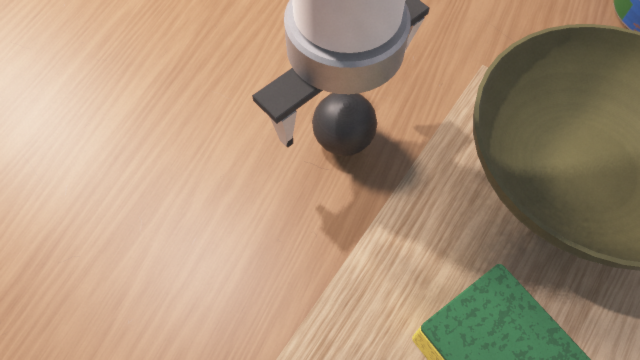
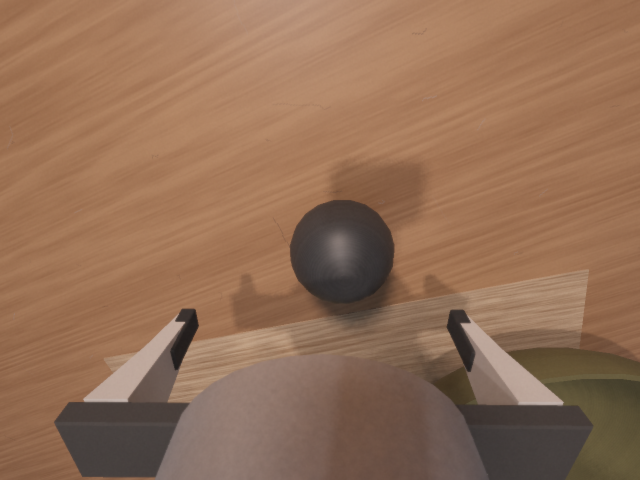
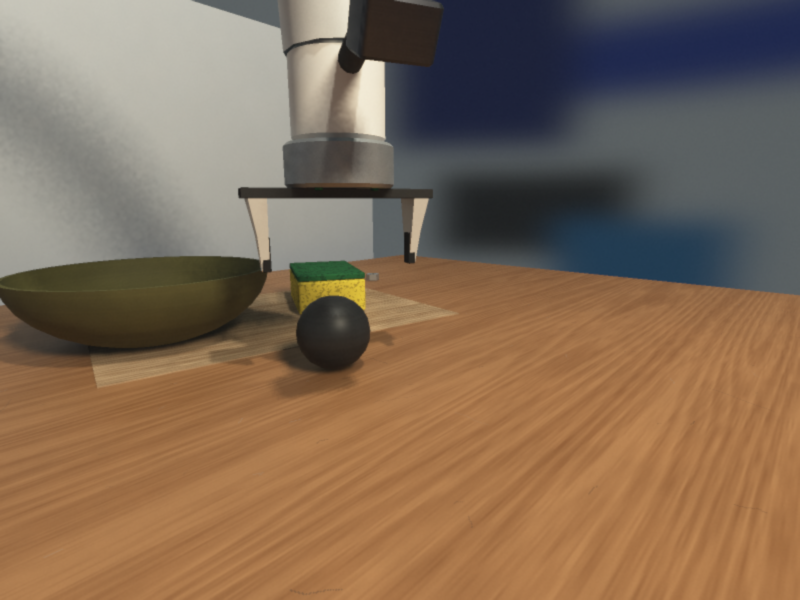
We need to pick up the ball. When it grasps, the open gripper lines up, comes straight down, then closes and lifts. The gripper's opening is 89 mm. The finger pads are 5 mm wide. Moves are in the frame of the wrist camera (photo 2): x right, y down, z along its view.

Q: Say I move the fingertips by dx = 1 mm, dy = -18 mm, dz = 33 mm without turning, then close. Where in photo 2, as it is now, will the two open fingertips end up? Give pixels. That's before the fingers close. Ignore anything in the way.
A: [225, 260] and [422, 261]

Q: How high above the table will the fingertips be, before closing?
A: 26 mm

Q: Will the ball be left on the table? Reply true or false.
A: false

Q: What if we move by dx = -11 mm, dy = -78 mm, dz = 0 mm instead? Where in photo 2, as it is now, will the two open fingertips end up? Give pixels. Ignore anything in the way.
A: [166, 98] and [416, 98]
